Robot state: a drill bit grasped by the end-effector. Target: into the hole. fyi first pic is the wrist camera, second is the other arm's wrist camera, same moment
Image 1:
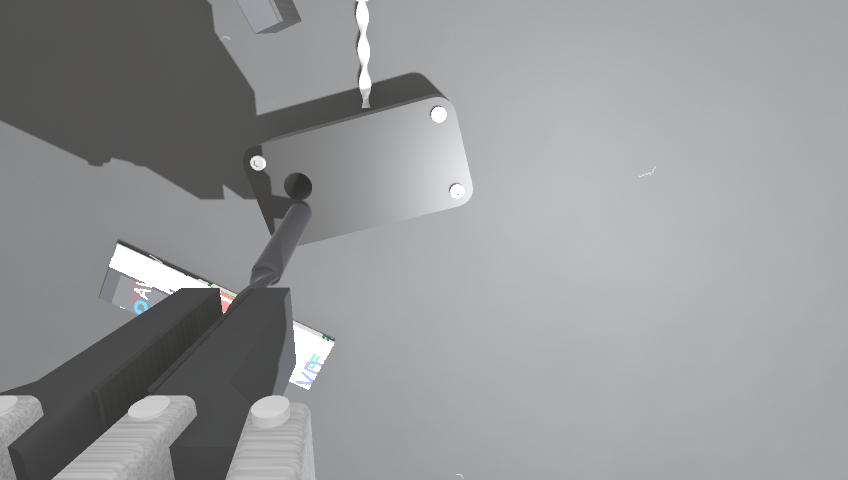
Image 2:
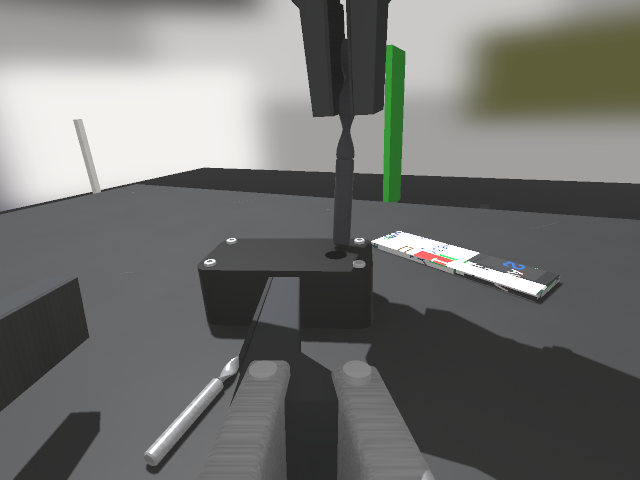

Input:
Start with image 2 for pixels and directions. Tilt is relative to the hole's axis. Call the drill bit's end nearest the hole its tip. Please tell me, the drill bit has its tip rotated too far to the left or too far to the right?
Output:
Too far to the left.

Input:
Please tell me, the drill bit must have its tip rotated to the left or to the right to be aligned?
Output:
To the right.
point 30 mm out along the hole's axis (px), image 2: [334, 185]
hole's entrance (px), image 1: [298, 186]
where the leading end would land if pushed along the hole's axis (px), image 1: [301, 211]
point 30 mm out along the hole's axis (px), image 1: [269, 211]

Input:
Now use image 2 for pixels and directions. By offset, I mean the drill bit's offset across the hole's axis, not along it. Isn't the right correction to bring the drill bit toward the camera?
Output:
Yes

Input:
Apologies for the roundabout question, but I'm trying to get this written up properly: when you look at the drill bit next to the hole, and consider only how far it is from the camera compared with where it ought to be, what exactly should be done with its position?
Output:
Move it closer to the camera

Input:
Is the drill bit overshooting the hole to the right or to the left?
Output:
right
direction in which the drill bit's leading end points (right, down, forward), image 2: [-0.03, 0.98, 0.19]
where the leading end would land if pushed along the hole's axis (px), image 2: [341, 247]
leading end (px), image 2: [341, 244]
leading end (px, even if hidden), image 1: [300, 212]
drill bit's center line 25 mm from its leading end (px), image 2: [343, 188]
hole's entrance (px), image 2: [336, 254]

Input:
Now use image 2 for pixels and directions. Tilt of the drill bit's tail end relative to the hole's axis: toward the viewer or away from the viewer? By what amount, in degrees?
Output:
away, 9.3 degrees

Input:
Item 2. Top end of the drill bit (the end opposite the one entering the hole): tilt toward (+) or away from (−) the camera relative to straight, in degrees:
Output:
-9.3°
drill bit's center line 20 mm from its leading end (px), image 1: [284, 242]
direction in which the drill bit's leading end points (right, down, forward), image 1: [0.02, -0.50, 0.86]

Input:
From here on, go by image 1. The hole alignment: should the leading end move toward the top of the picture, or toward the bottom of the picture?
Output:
up
